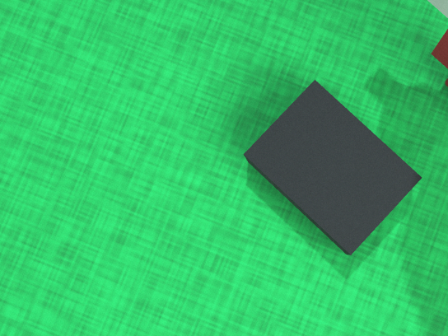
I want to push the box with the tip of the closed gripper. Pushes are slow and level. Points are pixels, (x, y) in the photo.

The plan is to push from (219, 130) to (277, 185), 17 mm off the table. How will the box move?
It slides, and turns counterclockwise by about 25° (seen from above).
